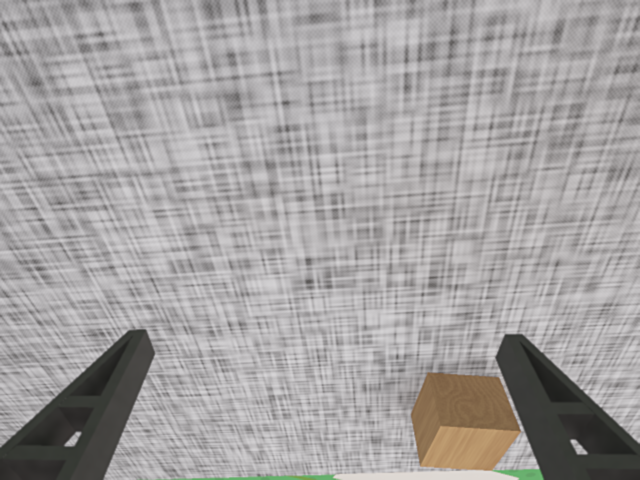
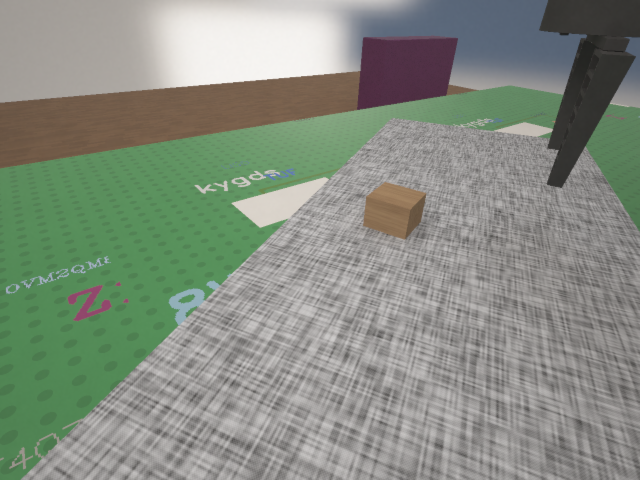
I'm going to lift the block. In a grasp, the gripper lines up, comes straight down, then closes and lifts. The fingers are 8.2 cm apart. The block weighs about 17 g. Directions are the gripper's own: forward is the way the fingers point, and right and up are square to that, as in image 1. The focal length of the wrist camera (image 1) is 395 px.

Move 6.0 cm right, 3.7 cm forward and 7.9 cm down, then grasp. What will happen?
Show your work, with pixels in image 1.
Open fingertips: [368, 397] and [562, 399]
Their height above the table: 1.2 cm
Way in: clear.
The fingers overlap it by 1.3 cm from their tips.
Width at the pads: 3.2 cm
Once gripped, the pads press on it head-on.
Weight: about 17 g
Center of mass: [459, 421], 1.6 cm horizontally from the middle of where it's gripped
The pads can hold that.
Answer: It's held firmly, and lifts cleanly.
